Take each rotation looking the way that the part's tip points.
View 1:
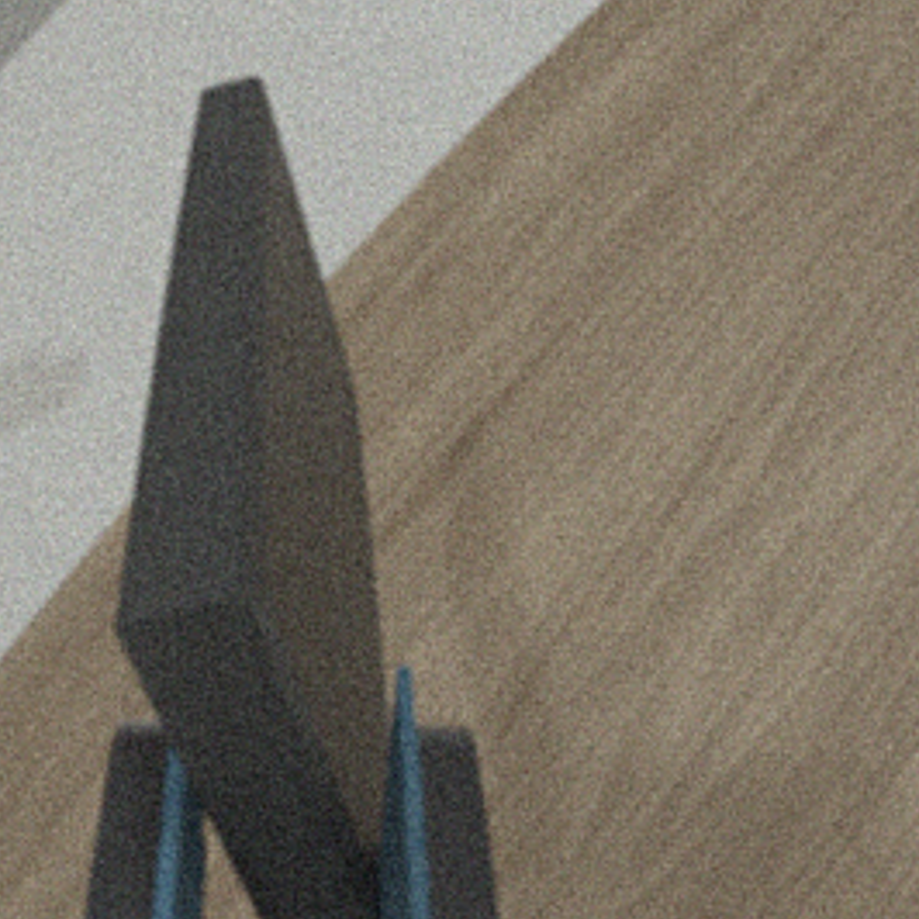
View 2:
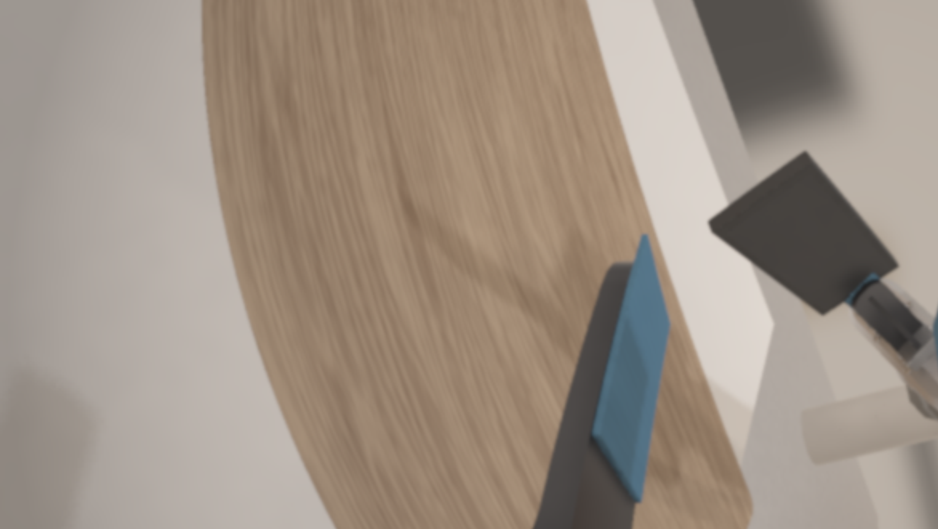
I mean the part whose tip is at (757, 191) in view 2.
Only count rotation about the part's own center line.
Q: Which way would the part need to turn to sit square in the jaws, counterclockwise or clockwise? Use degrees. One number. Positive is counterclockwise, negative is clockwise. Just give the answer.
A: -15.8

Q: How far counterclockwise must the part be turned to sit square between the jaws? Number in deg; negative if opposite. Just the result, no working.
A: -15.8
